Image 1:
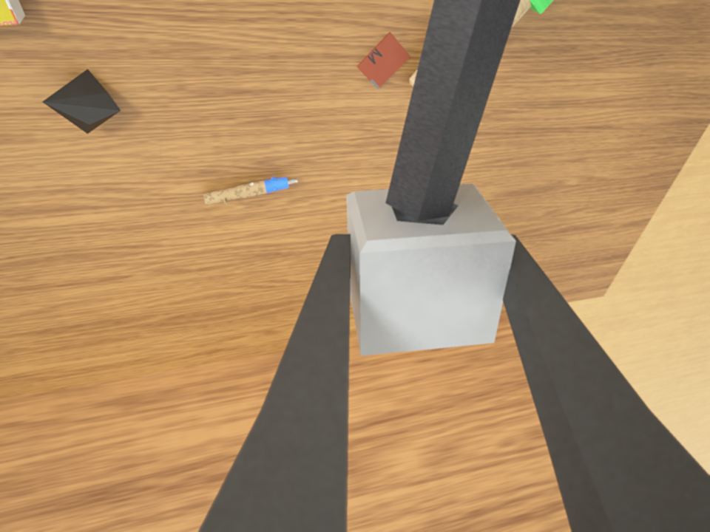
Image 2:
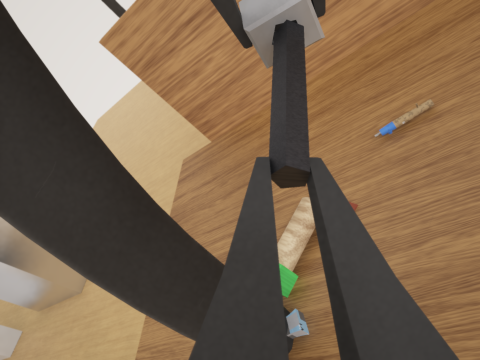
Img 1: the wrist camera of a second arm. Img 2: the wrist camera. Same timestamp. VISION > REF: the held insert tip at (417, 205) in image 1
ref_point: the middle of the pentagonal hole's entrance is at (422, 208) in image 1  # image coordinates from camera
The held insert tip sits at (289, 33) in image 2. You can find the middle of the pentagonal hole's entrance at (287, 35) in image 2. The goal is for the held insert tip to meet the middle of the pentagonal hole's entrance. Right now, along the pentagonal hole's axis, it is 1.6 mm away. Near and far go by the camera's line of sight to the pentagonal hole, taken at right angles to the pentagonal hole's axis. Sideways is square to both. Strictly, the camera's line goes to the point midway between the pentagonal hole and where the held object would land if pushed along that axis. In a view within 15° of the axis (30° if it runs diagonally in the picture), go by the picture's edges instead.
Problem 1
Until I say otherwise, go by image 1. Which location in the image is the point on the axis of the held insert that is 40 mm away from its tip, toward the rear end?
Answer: (462, 43)

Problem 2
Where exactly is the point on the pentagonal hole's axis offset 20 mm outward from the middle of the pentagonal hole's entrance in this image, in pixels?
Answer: (428, 135)

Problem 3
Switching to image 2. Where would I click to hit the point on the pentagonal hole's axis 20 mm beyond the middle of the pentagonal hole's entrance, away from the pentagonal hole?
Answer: (293, 54)

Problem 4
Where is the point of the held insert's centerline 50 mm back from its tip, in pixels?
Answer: (289, 93)

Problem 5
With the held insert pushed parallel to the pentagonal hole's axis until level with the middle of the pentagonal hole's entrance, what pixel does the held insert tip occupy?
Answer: (289, 32)

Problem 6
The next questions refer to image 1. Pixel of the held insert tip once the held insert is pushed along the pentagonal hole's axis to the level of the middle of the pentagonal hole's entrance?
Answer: (416, 210)

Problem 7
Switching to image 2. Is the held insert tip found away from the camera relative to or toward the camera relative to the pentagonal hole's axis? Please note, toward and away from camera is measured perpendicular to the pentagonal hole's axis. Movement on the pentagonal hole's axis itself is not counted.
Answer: Toward

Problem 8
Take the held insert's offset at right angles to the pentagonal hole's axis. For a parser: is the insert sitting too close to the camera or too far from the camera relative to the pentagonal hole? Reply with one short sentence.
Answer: It is too close to the camera.

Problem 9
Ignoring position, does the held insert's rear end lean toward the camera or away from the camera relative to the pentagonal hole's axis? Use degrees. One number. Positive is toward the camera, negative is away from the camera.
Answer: -1

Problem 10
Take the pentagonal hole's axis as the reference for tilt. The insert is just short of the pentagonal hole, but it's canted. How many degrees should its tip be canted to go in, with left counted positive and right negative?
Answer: +11°

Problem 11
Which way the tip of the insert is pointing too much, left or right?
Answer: It points too much to the right.

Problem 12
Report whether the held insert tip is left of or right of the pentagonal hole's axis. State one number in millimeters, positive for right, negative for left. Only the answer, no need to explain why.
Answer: +1.7

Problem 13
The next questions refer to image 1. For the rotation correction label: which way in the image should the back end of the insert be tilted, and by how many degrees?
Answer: Left, 11°

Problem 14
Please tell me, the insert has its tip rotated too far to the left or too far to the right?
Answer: Too far to the left.
